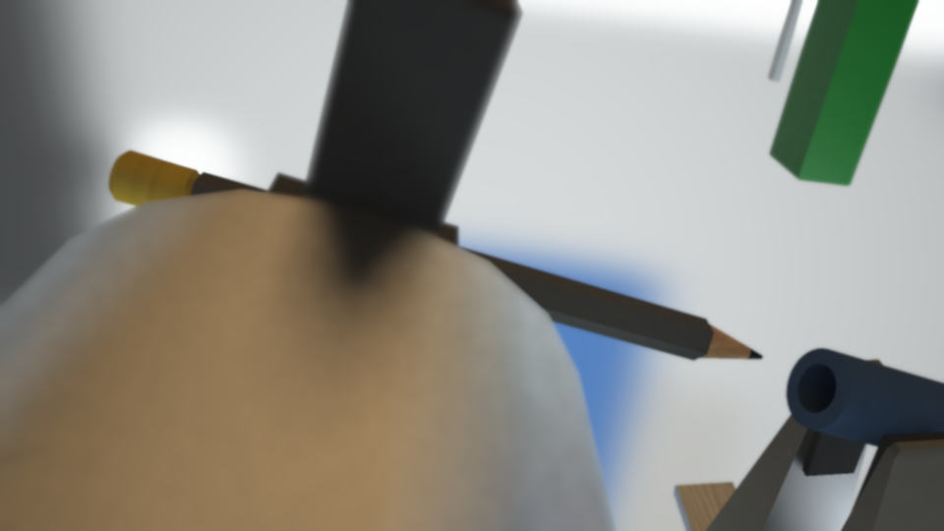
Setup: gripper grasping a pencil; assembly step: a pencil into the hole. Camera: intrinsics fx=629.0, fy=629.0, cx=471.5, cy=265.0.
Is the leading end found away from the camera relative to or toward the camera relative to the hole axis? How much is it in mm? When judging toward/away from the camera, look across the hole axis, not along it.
Away, 9 mm
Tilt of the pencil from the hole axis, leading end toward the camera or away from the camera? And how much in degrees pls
0°
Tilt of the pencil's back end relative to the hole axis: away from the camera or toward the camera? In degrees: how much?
0°
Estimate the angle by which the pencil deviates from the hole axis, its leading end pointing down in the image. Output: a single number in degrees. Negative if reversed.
0
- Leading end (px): (761, 357)
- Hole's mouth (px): (816, 388)
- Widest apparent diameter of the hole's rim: 50 px
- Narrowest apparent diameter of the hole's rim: 38 px
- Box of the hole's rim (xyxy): [797, 363, 836, 412]
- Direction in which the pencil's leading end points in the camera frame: [0.94, 0.27, 0.20]
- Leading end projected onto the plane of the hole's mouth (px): (789, 365)
